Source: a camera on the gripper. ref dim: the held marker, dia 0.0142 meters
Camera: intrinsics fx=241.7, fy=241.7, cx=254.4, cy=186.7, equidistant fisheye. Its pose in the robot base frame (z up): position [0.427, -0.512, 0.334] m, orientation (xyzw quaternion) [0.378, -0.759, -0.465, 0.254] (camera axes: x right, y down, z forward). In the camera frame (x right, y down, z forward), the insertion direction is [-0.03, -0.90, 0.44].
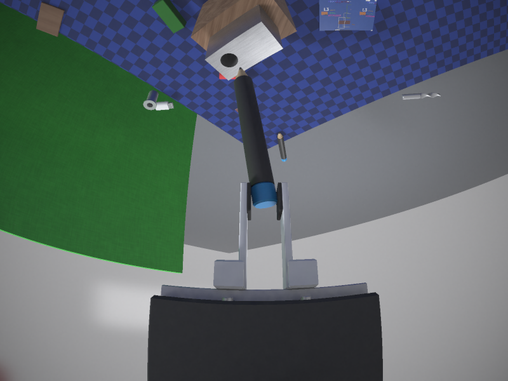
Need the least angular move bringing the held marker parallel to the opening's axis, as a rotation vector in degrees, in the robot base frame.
[-3, 8, 0]

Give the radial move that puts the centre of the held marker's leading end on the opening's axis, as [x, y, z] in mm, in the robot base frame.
[-2.7, 15.3, 0.0]

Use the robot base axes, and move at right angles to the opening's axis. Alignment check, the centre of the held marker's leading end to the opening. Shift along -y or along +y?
+y

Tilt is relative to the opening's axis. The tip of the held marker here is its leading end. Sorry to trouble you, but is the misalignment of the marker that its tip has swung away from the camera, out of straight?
No

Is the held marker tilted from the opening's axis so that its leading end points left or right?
Left

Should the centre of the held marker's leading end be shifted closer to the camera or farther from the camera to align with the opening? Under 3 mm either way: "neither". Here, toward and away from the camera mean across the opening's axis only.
Farther

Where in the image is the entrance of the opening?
(229, 60)

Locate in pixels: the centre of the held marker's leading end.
(240, 67)

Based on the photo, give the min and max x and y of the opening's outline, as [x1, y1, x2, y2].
[220, 53, 238, 67]

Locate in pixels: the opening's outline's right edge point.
(238, 60)

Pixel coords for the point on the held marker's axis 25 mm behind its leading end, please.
(244, 89)

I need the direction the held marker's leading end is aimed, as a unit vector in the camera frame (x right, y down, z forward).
[-0.15, -0.92, 0.36]

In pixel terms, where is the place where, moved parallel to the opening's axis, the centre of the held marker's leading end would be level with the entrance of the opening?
(240, 49)

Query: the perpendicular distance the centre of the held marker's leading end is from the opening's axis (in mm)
16
